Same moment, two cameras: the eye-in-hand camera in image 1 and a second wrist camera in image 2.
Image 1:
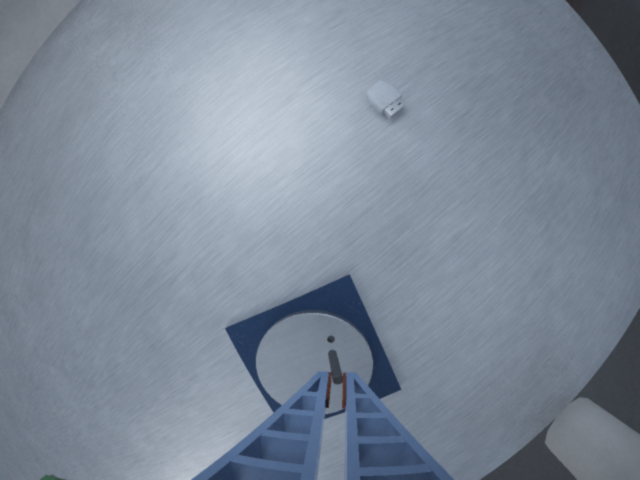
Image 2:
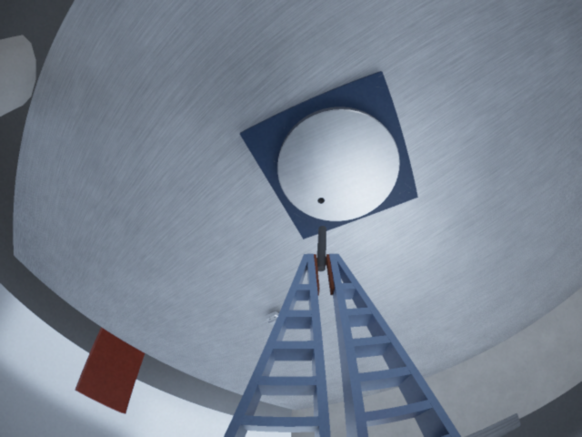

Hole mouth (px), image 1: x=331, y=339
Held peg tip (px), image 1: x=332, y=353
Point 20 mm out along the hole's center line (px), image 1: x=330, y=352
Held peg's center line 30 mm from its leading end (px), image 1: x=338, y=379
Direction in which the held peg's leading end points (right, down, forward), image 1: [-0.04, -0.01, 1.00]
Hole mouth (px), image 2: x=321, y=200
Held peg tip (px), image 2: x=322, y=228
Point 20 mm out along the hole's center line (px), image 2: x=323, y=219
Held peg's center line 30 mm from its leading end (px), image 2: x=320, y=268
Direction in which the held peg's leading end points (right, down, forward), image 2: [0.12, -0.61, 0.79]
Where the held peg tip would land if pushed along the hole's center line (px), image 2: x=319, y=203
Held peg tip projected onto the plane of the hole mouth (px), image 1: x=332, y=336

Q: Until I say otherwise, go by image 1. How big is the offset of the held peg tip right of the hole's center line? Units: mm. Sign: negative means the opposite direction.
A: 0.9

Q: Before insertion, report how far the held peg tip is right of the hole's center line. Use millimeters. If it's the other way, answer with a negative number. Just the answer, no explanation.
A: 0.9

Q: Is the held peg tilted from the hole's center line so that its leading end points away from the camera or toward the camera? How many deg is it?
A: Away, 1 degree

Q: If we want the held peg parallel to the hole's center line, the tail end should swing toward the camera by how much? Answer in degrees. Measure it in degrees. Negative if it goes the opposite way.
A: -1

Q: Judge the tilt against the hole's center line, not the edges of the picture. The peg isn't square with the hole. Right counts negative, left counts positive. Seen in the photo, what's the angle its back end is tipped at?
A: -5°

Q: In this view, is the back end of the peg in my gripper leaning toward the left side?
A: No

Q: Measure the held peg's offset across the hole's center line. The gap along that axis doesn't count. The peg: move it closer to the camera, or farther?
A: Farther

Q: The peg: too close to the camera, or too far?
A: Too close
